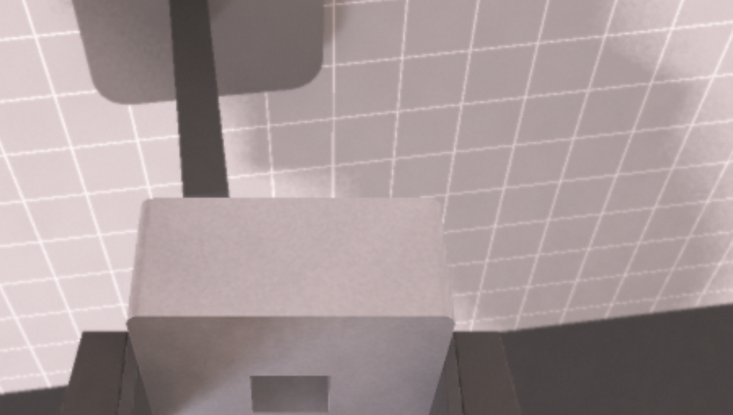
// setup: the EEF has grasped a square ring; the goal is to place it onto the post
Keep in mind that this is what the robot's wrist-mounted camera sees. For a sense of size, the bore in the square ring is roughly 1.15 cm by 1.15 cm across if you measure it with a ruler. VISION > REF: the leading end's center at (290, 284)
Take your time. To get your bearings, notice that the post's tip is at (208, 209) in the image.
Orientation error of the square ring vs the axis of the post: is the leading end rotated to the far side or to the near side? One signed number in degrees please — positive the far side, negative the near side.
-2.4

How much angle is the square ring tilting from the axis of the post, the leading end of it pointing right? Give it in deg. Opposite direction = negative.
7.1

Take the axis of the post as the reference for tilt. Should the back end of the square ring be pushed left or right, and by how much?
Right, 7.1°

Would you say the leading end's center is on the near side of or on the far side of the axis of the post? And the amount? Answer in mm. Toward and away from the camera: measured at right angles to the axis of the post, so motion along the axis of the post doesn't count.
Near side, 17 mm

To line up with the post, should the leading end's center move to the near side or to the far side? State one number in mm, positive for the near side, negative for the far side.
-17

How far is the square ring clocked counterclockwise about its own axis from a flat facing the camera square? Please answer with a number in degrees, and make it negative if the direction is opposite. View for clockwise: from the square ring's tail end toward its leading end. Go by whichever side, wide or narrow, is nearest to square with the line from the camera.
0.0
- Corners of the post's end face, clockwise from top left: (182, 195), (229, 191), (232, 222), (187, 226)
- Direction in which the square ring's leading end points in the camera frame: [0.00, -0.83, 0.55]
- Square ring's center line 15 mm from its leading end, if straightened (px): (302, 362)
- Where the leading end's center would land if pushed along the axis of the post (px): (267, 137)
